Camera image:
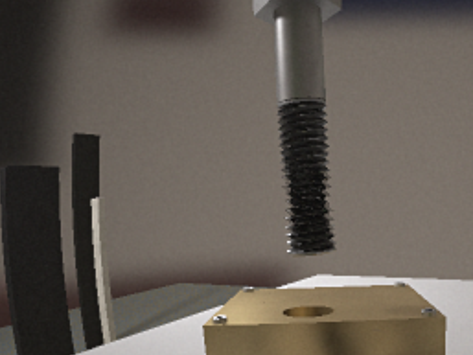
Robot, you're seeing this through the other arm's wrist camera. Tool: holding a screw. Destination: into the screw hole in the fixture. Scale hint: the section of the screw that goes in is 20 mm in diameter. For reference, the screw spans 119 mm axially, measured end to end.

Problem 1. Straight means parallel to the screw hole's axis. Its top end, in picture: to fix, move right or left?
right
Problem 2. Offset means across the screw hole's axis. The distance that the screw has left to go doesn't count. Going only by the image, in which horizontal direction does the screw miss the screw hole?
Rightward
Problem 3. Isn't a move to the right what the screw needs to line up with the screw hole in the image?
No
